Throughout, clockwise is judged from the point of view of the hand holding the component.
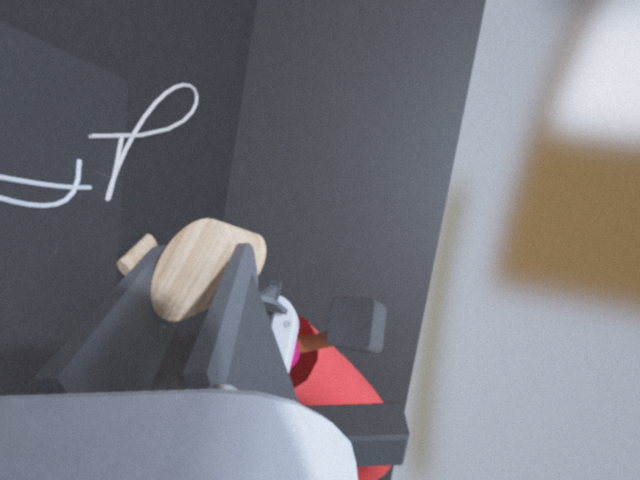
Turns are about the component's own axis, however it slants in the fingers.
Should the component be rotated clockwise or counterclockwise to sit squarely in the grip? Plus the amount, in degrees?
30° counterclockwise
